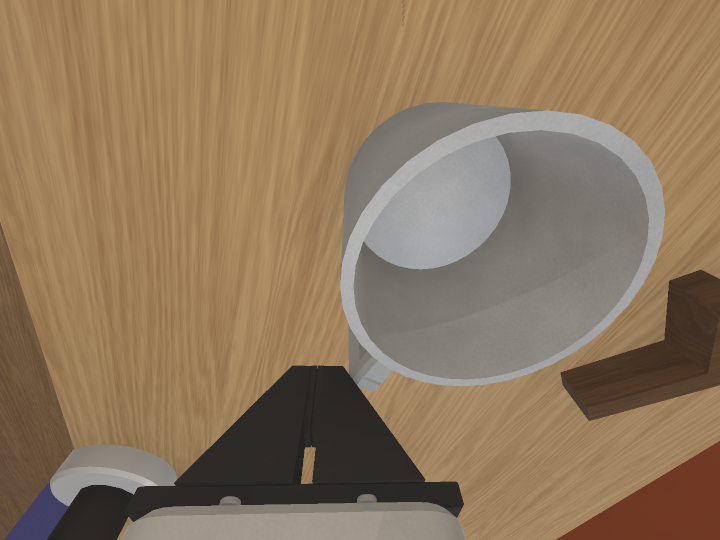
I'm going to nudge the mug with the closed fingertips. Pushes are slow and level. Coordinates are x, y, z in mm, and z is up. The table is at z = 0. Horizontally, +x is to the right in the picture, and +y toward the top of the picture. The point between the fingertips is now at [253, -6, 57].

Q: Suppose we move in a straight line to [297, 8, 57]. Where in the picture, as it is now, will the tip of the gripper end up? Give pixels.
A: [427, 346]

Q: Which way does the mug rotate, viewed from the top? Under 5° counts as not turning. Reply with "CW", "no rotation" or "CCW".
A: CCW

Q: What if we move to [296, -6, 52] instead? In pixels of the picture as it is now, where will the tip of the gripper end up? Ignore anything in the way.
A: [418, 359]

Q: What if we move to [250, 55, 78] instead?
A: [280, 277]

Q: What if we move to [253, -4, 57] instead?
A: [317, 369]

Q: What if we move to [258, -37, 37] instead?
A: [336, 380]
